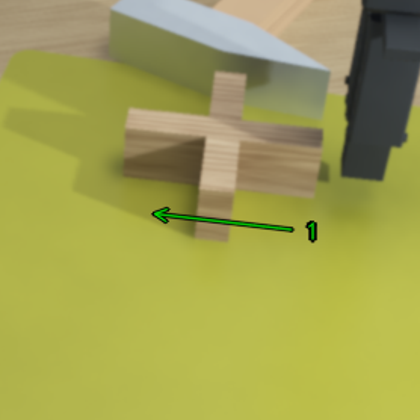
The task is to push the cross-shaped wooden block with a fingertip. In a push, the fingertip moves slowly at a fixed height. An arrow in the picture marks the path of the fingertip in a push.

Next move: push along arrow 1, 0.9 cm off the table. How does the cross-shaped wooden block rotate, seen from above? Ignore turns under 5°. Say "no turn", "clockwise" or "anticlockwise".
clockwise

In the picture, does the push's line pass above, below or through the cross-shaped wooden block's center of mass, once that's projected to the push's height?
Below it

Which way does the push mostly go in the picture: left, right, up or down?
left
